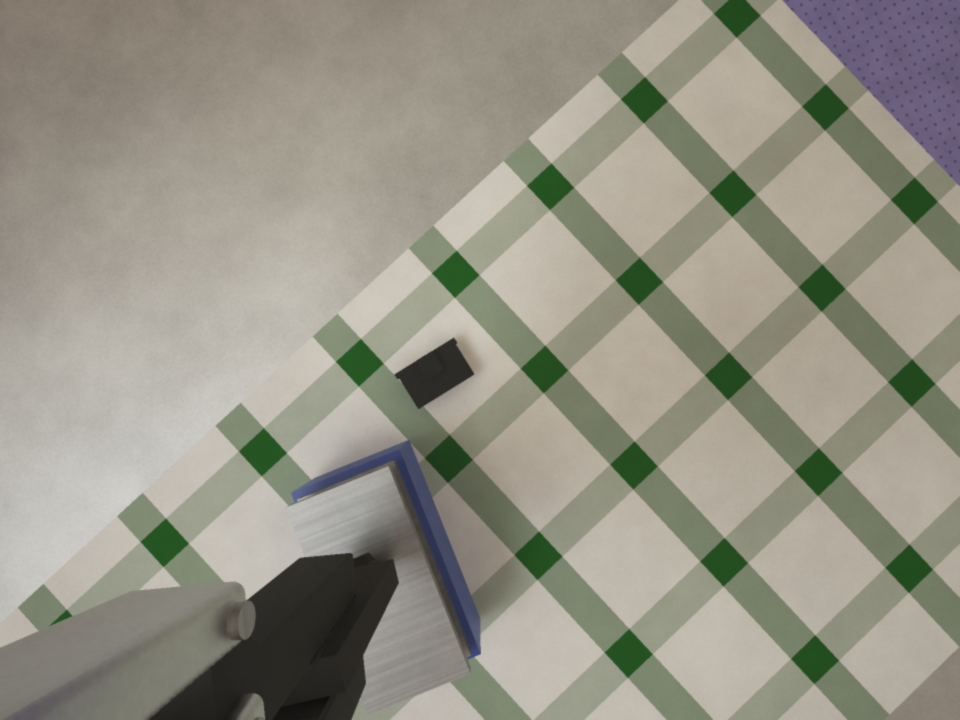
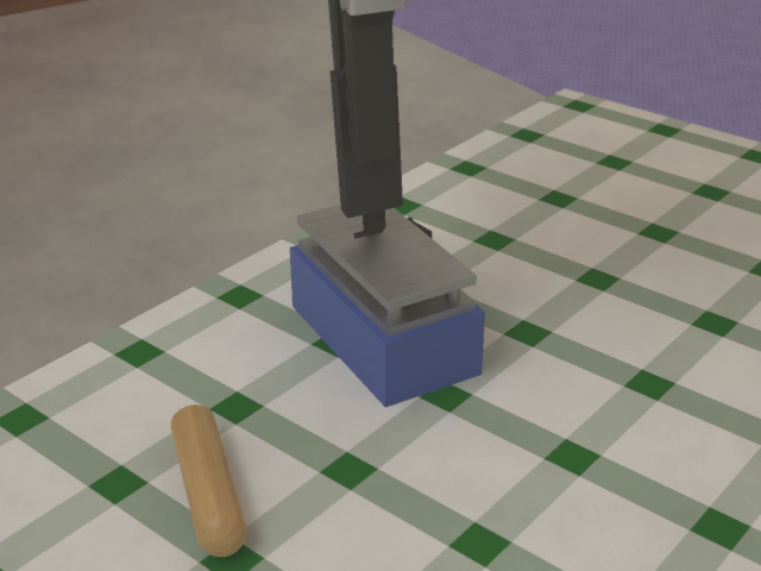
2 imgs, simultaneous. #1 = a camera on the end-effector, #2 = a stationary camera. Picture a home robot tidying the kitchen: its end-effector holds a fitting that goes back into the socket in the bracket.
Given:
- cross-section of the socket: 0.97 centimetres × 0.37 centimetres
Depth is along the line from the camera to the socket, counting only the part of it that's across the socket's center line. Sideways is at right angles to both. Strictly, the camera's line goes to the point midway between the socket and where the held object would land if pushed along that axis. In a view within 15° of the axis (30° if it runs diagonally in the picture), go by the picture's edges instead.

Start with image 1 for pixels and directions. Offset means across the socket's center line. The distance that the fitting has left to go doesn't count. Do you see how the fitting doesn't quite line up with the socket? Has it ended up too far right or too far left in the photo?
It's ended up too far right.

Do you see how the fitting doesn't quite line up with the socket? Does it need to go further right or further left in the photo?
It needs to go further left.

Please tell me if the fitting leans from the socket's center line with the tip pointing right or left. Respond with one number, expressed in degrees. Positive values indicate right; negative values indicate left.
2.3

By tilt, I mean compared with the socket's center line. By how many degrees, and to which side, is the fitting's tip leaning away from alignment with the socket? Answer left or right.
2.3 degrees, right

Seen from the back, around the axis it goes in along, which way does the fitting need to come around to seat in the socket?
Counterclockwise

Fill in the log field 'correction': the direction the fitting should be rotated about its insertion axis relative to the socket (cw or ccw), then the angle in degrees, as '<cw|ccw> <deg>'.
ccw 8.0

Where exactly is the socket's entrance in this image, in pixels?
[360, 562]

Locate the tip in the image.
[370, 565]

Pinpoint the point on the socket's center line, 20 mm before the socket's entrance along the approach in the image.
[343, 589]

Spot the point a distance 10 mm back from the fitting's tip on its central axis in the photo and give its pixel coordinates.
[361, 579]

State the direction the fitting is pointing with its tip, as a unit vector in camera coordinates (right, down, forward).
[0.05, 0.02, 1.00]

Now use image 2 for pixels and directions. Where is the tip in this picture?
[373, 233]

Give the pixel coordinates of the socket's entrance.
[364, 233]

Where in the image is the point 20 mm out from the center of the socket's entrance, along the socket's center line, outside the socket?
[364, 181]

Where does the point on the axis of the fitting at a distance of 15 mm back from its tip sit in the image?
[371, 194]

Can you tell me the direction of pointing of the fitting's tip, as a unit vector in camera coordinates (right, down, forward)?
[0.05, 0.85, 0.53]

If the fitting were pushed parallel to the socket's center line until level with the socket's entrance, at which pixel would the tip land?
[373, 234]

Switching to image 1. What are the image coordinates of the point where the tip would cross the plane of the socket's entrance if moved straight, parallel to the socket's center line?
[370, 565]

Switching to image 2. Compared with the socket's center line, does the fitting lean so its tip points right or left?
Right

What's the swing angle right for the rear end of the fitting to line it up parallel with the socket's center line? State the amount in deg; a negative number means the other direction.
2.9
